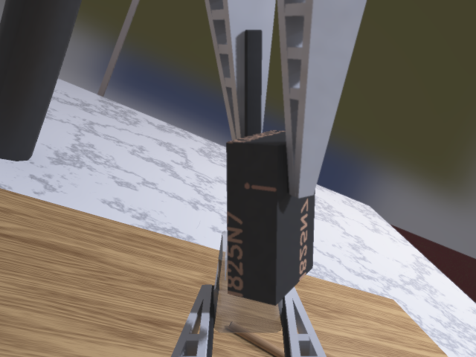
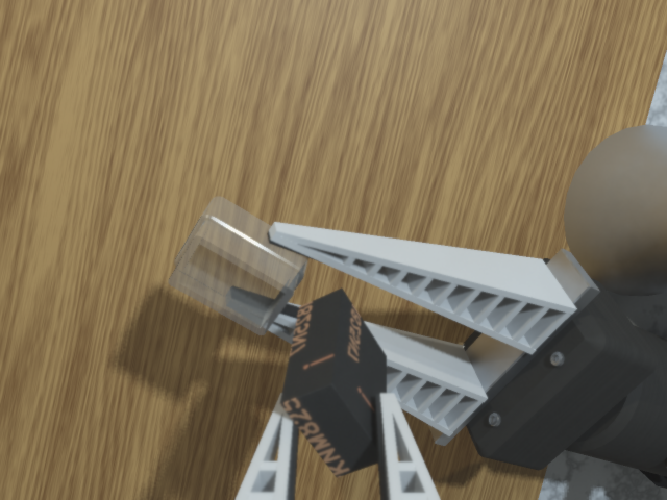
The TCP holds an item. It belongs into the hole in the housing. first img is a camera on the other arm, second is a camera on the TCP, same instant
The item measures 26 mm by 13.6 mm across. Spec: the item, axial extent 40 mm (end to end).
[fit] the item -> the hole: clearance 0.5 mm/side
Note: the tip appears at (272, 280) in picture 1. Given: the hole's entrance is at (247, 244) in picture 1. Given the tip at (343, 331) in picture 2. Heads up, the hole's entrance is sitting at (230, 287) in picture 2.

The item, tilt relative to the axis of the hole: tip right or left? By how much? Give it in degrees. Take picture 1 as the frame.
0 degrees

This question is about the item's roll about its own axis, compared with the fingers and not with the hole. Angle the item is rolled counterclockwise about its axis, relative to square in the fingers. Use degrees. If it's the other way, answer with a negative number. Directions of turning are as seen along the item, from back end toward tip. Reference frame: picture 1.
30

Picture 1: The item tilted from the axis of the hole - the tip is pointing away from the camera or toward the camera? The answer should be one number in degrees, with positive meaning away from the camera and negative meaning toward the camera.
2

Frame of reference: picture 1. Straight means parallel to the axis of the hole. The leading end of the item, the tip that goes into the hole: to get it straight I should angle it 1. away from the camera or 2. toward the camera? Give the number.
2

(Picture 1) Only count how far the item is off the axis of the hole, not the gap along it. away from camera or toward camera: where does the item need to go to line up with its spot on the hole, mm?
away from camera, 33 mm

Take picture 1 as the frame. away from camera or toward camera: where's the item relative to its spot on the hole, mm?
toward camera, 33 mm

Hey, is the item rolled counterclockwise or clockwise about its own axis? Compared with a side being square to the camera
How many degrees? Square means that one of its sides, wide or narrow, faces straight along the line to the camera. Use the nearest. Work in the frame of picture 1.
clockwise, 24 degrees

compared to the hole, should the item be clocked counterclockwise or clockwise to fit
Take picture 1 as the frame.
counterclockwise

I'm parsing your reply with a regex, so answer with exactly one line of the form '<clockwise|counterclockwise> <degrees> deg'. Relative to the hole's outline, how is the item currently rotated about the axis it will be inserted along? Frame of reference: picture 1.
clockwise 28 deg

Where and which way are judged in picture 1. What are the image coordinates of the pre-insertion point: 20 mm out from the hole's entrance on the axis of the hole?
(247, 186)

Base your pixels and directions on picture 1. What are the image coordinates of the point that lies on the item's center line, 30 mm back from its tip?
(274, 173)

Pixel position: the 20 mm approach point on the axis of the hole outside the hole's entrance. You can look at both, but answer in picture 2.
(211, 328)

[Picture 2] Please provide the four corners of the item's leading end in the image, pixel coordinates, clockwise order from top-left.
(299, 306), (342, 287), (386, 355), (345, 372)

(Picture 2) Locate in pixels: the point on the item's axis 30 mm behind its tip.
(337, 404)

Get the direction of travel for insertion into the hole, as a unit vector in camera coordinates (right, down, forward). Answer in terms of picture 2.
[0.09, -0.46, 0.88]

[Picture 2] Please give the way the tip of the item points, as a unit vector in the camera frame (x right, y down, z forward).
[0.06, -0.48, 0.88]

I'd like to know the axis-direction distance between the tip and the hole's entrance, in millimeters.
1 mm

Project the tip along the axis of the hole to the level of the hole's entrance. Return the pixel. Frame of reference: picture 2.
(343, 330)

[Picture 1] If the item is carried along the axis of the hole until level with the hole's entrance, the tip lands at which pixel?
(272, 283)
